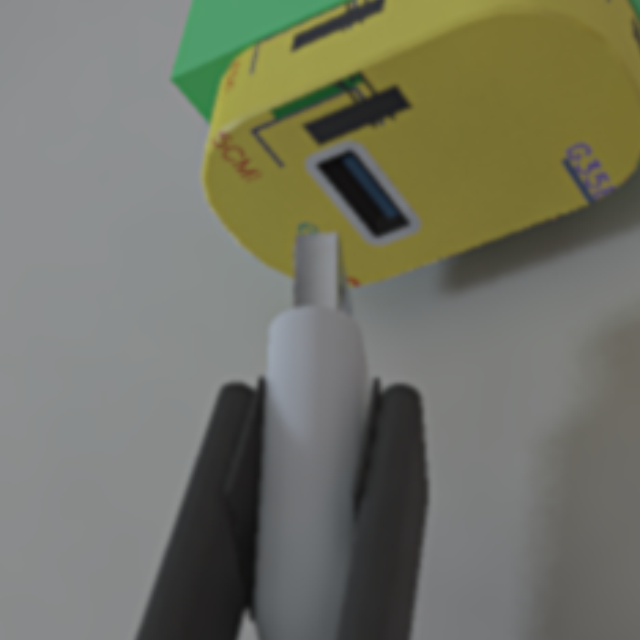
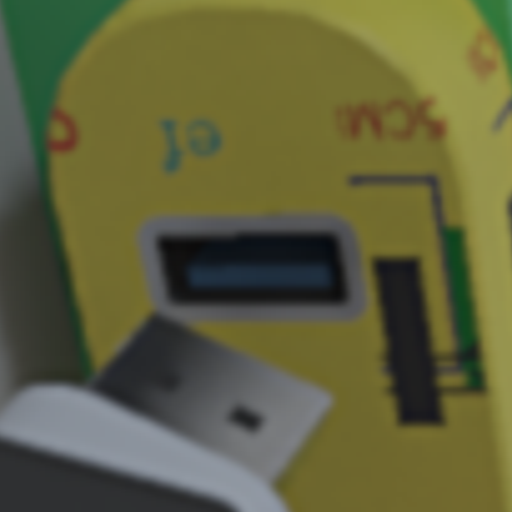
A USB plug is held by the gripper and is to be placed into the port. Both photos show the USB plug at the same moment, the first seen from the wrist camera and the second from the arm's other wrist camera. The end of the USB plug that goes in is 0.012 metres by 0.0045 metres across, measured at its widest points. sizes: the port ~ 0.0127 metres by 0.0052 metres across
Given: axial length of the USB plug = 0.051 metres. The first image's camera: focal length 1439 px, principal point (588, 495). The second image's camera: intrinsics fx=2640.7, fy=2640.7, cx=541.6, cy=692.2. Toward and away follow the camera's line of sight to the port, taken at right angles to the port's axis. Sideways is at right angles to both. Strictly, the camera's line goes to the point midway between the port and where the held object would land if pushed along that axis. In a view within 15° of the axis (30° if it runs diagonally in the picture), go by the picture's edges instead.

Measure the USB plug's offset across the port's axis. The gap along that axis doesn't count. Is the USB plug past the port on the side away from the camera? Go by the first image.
No
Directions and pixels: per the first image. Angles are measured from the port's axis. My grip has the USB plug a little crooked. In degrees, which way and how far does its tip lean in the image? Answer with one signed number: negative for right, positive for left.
5°
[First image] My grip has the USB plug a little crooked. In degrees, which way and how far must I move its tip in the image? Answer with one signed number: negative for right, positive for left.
-5°
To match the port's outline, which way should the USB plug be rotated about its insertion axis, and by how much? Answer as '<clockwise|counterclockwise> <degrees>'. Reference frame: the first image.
counterclockwise 27
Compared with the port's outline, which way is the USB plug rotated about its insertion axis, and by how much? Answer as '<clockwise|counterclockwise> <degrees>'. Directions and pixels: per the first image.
clockwise 27
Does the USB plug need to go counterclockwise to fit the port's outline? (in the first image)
Yes
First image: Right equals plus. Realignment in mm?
3.0 mm
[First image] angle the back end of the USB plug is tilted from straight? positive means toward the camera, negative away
-2°
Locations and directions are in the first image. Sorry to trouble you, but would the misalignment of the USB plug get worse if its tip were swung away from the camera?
No
